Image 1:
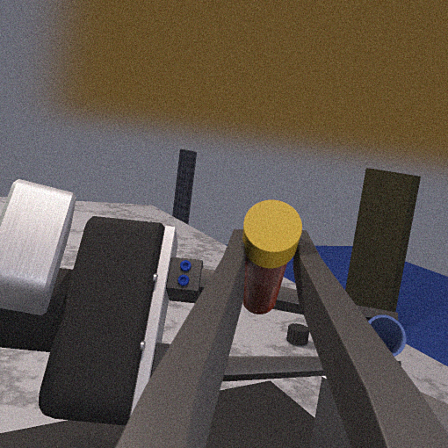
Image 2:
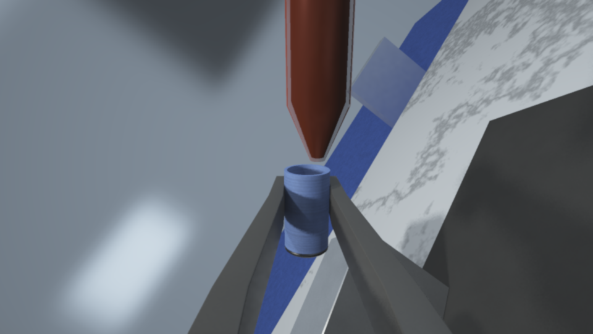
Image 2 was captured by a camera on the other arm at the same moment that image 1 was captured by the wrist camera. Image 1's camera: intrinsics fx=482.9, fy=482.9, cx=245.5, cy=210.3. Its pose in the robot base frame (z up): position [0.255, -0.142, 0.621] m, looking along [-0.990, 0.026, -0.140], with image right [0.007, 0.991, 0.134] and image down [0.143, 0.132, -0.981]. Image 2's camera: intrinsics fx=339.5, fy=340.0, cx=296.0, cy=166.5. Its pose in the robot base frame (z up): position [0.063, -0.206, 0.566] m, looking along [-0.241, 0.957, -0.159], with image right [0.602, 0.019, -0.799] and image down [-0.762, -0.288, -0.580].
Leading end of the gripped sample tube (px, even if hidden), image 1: [257, 307]
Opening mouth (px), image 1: [385, 335]
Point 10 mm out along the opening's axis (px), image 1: [393, 330]
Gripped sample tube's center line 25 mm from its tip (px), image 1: [260, 287]
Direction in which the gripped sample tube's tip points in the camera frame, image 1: [-0.04, 0.49, 0.87]
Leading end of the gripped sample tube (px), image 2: [317, 159]
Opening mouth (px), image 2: [307, 169]
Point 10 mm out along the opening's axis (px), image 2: [307, 147]
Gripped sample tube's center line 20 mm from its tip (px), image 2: [318, 74]
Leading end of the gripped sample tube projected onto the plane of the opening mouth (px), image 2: [316, 236]
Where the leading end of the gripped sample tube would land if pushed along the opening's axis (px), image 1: [250, 319]
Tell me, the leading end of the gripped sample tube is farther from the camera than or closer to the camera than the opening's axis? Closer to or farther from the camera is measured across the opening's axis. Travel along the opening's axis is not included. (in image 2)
Closer
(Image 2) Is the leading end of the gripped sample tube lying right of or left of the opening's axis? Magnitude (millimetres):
3.3 mm right
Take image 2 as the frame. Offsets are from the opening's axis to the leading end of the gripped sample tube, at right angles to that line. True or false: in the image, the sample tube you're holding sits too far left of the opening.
False
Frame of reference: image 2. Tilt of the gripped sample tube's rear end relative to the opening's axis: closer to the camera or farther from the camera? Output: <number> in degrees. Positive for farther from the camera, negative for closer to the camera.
-5.1
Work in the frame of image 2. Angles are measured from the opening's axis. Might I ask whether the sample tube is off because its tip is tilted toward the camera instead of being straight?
No
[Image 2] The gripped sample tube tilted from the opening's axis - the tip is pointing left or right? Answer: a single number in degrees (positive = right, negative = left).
0.1
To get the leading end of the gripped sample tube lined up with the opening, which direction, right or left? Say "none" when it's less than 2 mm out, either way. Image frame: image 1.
Right
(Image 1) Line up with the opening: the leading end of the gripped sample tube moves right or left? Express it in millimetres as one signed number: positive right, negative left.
67.1
